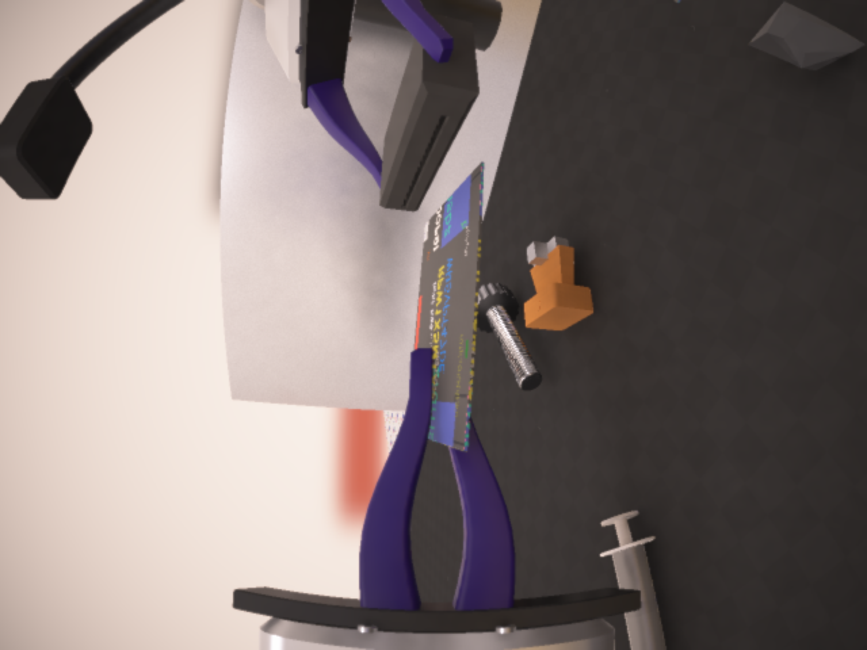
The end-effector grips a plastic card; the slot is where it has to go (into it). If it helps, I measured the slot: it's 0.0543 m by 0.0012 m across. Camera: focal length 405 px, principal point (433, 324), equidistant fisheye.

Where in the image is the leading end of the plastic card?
(450, 197)
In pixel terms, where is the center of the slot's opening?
(421, 168)
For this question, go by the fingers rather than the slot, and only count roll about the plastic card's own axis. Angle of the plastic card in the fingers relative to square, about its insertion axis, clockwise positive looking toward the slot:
+21°
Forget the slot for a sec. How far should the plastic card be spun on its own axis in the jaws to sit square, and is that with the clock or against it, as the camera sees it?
21 degrees against the clock
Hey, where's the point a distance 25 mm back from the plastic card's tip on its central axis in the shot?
(445, 260)
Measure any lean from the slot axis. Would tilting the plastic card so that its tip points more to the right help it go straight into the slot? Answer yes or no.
no
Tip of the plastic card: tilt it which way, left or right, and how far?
5° to the left
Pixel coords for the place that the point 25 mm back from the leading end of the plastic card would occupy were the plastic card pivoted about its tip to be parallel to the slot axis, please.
(451, 259)
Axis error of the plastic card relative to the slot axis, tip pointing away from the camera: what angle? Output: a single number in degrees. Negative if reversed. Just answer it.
-3
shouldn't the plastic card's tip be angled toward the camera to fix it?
no
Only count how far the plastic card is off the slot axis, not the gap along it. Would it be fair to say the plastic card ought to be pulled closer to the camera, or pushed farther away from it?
pulled
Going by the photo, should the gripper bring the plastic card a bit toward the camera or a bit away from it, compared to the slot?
A bit toward the camera, 15 mm.
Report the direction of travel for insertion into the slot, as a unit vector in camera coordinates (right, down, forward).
[0.00, -0.97, 0.23]
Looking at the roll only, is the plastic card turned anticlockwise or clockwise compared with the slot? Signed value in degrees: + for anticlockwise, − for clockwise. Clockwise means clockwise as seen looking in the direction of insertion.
-4
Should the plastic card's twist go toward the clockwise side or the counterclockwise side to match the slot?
counterclockwise
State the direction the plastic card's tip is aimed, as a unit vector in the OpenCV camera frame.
[0.08, -0.98, 0.19]
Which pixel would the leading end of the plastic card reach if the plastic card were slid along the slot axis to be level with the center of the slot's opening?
(450, 192)
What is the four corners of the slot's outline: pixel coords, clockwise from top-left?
(441, 119), (445, 120), (406, 206), (403, 205)
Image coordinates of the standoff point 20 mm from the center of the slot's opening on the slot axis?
(420, 220)
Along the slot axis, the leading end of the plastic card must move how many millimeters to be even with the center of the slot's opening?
2 mm
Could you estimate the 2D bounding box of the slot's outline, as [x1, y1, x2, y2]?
[403, 119, 445, 206]
